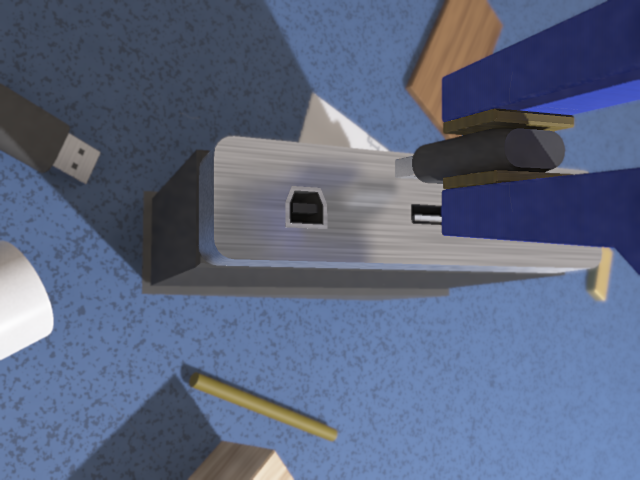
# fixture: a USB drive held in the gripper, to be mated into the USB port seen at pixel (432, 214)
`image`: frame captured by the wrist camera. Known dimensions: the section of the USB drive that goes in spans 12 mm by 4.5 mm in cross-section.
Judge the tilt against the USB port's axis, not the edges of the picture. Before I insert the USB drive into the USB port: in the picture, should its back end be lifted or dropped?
Lifted
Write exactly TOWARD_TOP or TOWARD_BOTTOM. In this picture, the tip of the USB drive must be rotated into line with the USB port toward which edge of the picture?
TOWARD_BOTTOM
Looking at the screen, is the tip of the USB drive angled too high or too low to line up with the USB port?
Too high
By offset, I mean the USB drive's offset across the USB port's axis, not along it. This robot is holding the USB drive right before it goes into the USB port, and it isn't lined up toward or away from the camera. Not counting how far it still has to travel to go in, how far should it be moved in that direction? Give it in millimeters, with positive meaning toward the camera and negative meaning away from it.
-6.6 mm
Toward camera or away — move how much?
6.6 mm away from the camera.
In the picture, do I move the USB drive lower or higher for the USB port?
Move it lower in the picture.
